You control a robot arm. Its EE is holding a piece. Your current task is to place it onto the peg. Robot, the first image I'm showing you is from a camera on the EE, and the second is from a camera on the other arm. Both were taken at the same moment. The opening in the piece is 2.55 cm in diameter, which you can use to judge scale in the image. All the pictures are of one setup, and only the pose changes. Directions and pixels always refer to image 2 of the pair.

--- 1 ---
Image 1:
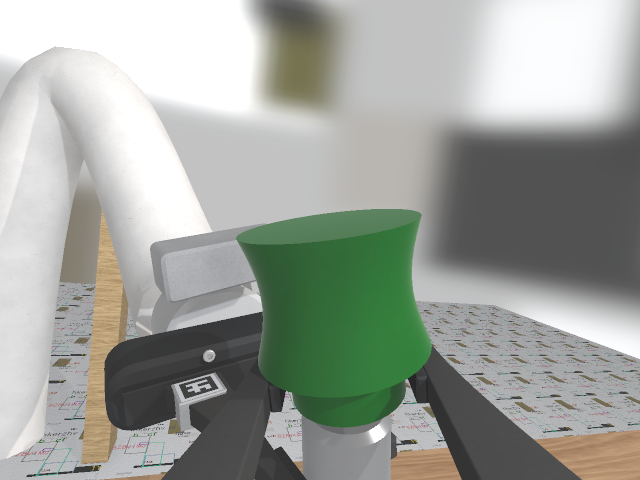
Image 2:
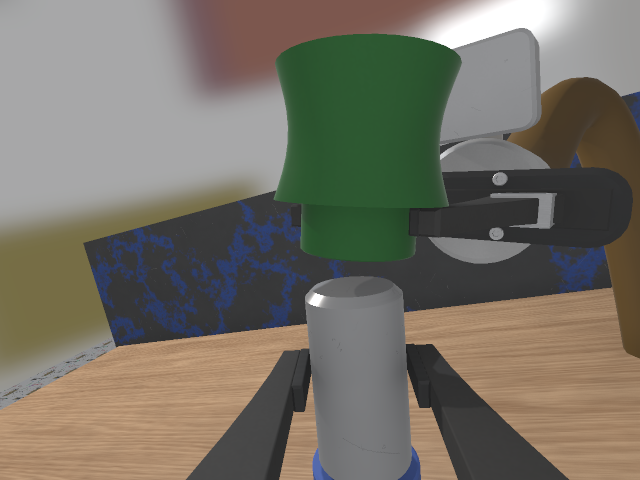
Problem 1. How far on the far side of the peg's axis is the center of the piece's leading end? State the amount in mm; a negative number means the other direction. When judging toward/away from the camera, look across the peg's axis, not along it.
3.5
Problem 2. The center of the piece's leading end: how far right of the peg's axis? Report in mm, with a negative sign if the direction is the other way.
1.7
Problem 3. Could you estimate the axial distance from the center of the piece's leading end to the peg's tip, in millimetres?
8.2 mm

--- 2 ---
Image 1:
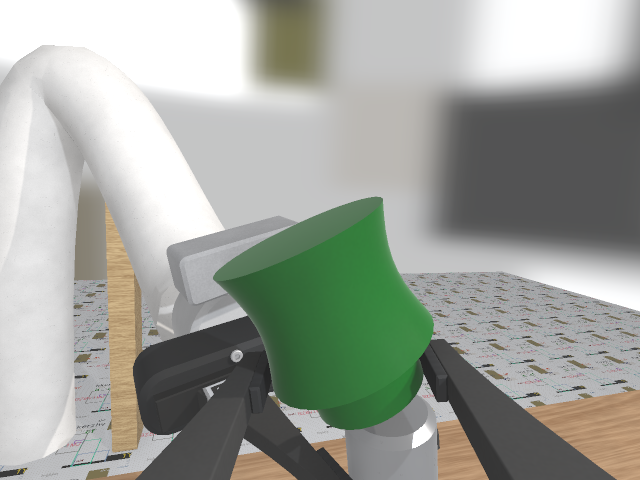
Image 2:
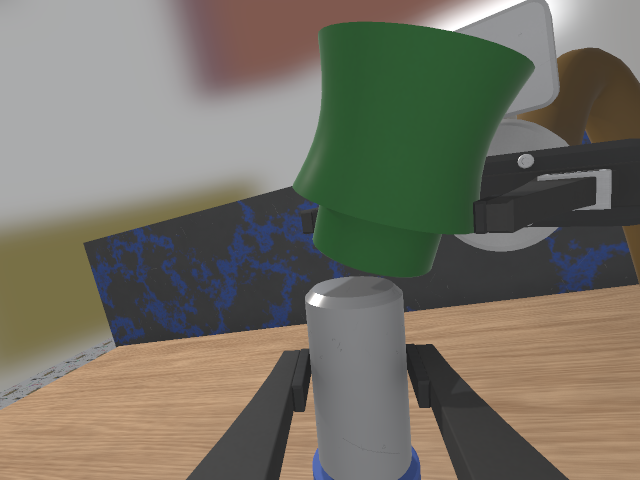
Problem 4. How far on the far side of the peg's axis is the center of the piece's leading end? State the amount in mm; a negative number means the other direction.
-0.9
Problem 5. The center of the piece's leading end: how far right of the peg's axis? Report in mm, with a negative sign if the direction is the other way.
5.0
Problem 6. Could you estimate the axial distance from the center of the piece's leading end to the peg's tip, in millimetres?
8.3 mm

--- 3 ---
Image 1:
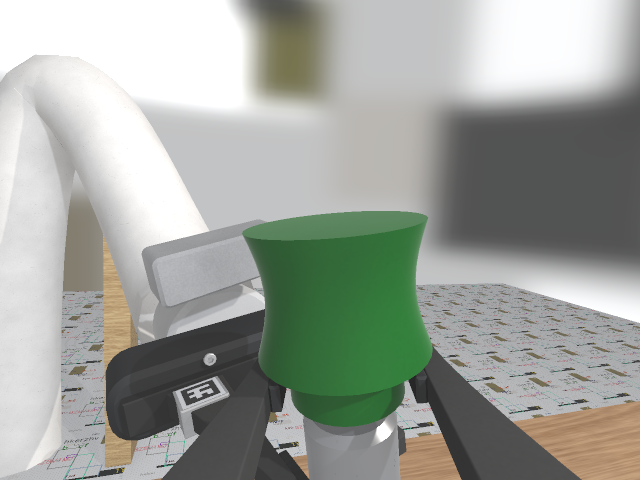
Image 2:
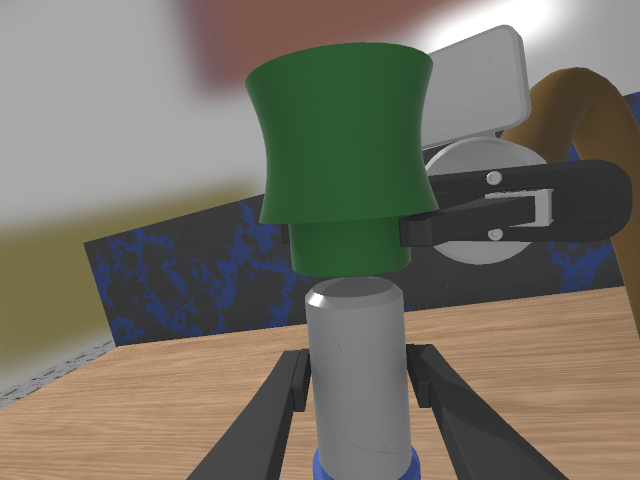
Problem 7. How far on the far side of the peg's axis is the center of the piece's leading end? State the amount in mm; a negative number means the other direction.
0.0
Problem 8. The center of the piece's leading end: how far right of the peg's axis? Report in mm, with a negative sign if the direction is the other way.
0.0
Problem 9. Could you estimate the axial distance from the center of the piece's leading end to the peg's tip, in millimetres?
5.4 mm

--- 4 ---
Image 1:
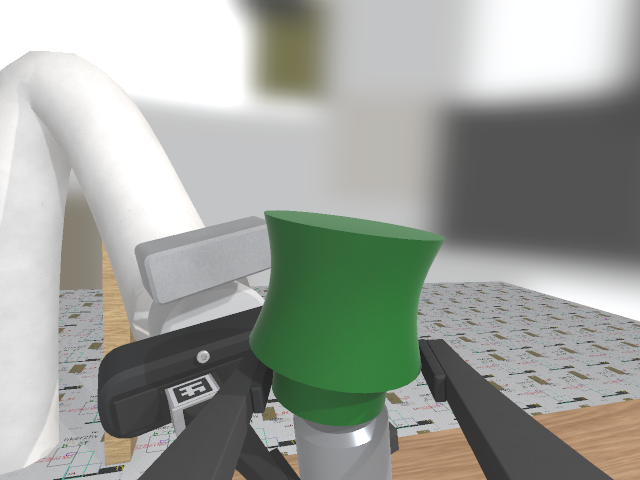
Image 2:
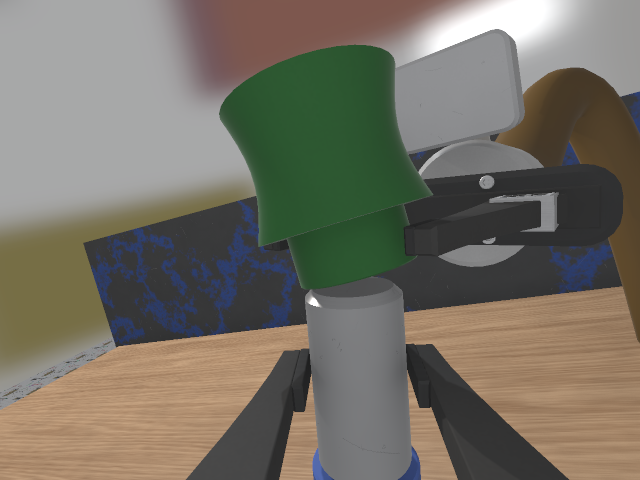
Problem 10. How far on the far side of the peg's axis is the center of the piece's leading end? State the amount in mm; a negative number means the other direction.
-2.0
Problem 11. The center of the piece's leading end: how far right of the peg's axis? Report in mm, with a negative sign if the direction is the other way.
1.7
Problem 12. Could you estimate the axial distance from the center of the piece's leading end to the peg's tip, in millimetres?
4.1 mm

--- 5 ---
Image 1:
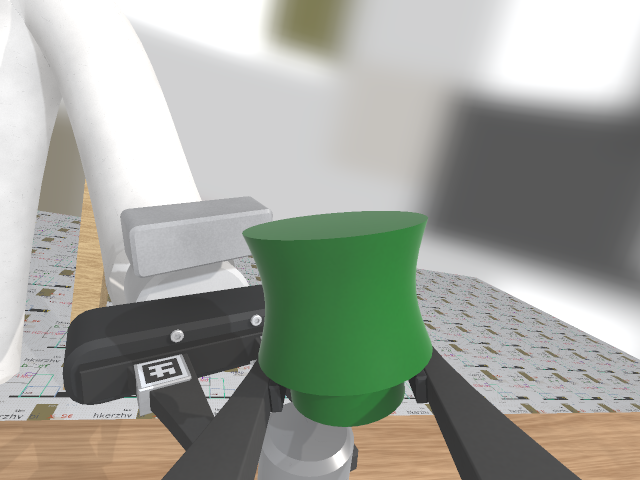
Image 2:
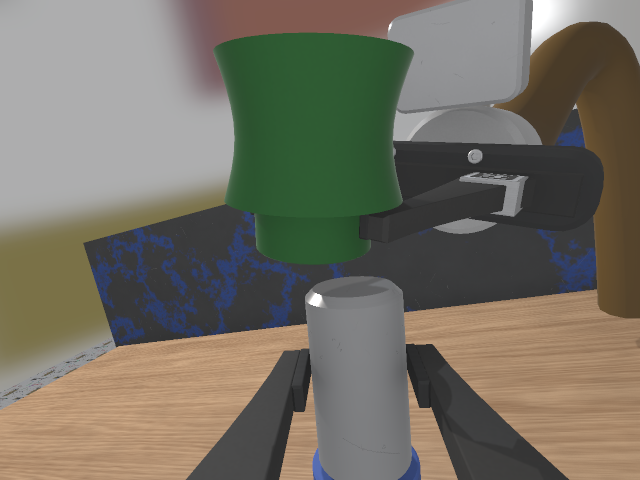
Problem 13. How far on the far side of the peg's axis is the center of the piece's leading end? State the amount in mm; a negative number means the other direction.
3.1
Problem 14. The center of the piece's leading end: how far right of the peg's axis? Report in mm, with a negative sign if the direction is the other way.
-8.7
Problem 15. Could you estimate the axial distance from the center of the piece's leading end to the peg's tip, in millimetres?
10.4 mm
